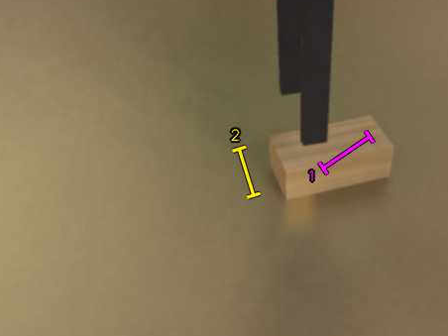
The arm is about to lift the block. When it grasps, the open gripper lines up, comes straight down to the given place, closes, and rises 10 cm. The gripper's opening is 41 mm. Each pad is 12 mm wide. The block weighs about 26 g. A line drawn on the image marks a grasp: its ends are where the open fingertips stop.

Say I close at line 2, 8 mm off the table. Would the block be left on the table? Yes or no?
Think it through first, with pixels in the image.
Open fingertips: [239, 148] and [253, 195]
Way in: clear.
Between the pads: nothing. They close 10 mm to the side of it.
Answer: Yes
